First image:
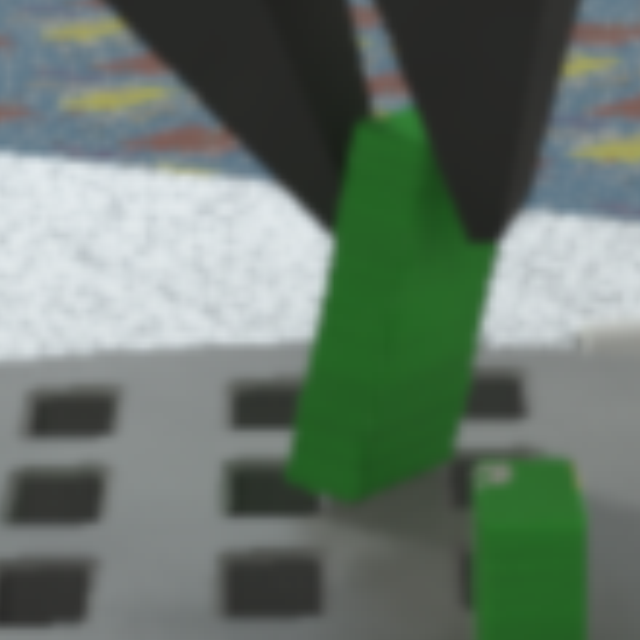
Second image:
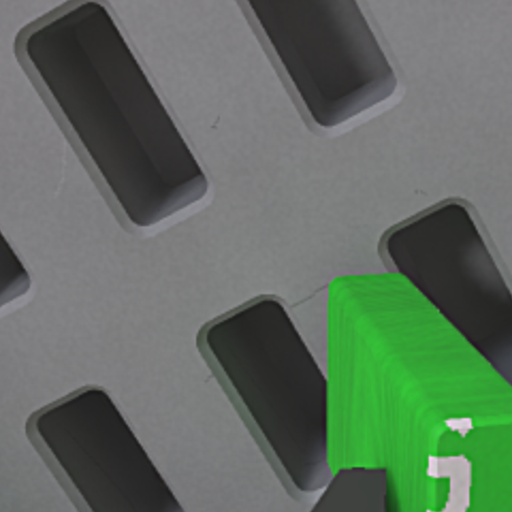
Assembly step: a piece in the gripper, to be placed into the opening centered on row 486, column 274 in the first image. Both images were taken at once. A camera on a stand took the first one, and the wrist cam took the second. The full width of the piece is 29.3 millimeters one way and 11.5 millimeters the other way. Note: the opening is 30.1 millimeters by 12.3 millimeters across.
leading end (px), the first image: [368, 471]
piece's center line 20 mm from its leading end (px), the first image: [399, 328]
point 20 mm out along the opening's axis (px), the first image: [271, 339]
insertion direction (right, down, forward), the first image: [0.07, 0.92, 0.39]
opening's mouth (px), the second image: [288, 402]
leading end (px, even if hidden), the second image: [366, 372]
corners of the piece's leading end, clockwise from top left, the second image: [331, 279], [403, 275], [399, 459], [331, 465]
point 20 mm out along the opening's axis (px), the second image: [278, 471]
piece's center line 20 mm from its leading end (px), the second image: [404, 432]
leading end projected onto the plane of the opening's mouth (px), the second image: [366, 367]
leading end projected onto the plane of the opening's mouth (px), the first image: [368, 483]

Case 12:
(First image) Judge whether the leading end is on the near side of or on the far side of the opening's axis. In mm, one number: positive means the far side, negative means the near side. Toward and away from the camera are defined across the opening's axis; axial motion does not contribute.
-0.5

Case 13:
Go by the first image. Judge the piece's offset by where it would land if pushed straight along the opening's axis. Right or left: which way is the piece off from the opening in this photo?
It's off to the right.

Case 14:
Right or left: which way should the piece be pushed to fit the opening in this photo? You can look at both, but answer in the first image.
It should be pushed to the left.

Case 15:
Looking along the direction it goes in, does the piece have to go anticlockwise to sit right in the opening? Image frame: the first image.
Yes

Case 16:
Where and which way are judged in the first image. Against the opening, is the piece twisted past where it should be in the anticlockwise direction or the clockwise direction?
clockwise

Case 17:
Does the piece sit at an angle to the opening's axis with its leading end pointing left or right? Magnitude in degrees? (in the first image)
12° left

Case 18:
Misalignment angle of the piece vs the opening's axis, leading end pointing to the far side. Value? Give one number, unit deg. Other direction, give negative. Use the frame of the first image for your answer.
+5

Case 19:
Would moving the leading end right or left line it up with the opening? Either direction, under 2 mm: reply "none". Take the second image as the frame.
left
